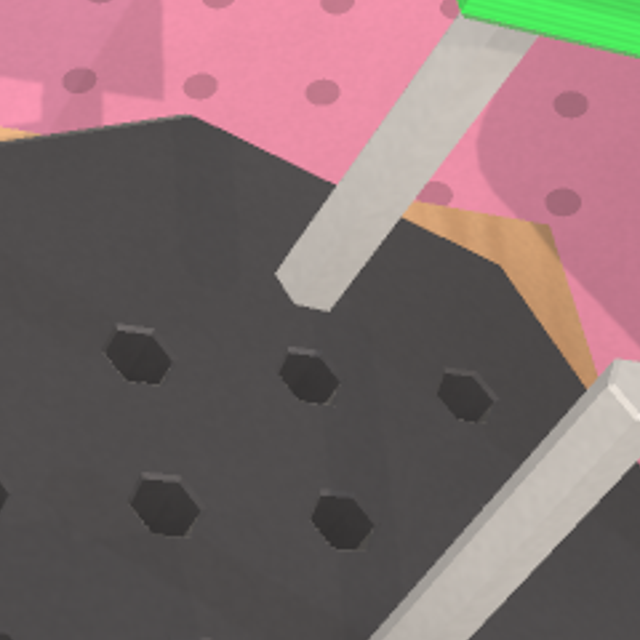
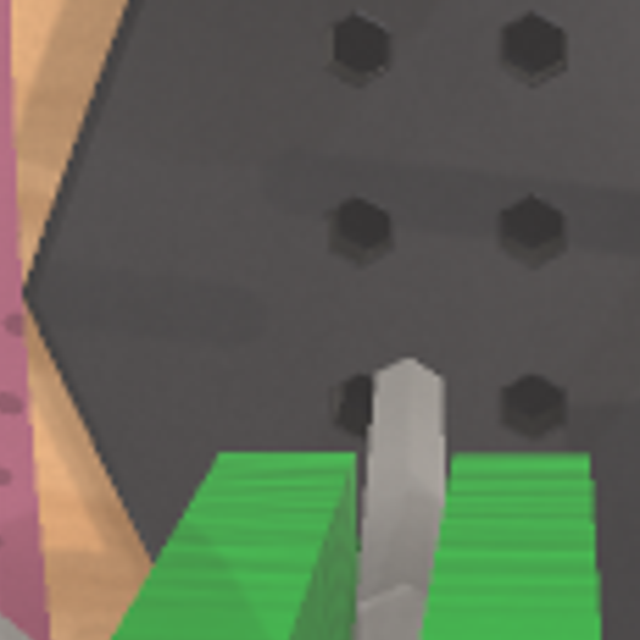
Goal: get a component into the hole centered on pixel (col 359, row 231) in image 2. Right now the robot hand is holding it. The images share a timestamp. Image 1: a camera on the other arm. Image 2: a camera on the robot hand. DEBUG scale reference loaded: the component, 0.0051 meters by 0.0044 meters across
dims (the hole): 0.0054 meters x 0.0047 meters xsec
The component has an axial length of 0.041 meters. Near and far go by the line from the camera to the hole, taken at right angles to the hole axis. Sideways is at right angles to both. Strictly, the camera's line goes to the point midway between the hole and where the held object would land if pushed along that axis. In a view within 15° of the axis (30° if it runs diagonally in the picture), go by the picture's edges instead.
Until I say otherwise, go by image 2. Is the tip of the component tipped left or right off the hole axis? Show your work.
Tip at (407, 392)
30 mm back along its center line: (403, 550)
If it were straight, that would be at (372, 550)
The difference has a component of 31.8 px right
At about 19.17 px/mm, that's 31.8 / 19.17 = 1.7 mm
Its rear end leans asin(1.7 / 30) = 3° that way, so its tip points left
=> Left
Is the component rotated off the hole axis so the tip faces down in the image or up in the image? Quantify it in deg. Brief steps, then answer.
Tip at (407, 392)
30 mm back along its center line: (403, 550)
If it were straight, that would be at (372, 550)
The difference has a component of 0.1 px down in the image
At about 17.69 px/mm, that's 0.1 / 17.69 = 0.0 mm
Its rear end leans asin(0.0 / 30) = 0° that way
=> 0°
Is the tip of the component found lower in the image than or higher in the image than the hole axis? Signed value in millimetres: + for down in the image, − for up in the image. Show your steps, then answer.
Tip at (407, 392), hole at (359, 231)
Gap along the axis ≈ 15.2 mm
Pushed straight in, it lands at (419, 337)
Its miss has a component of 106.1 px down in the image
Scale that way ≈ 12.63 px/mm
Offset = 106.1 / 12.63 = 8.4 mm
=> 8.4
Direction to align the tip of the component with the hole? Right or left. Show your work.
Tip at (407, 392), hole at (359, 231)
Gap along the axis ≈ 15.2 mm
Pushed straight in, it lands at (419, 337)
Its miss has a component of 58.3 px right
Scale that way ≈ 12.99 px/mm
Offset = 58.3 / 12.99 = 4.5 mm
=> Left
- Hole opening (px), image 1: (311, 376)
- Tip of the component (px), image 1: (307, 284)
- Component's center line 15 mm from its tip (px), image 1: (408, 146)
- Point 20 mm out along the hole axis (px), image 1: (430, 207)
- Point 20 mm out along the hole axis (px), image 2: (331, 288)
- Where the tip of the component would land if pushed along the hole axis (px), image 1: (221, 412)
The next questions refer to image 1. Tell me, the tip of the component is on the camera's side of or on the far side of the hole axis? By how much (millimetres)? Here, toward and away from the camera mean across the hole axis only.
8.6 mm to the camera's side
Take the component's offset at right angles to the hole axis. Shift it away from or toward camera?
Away
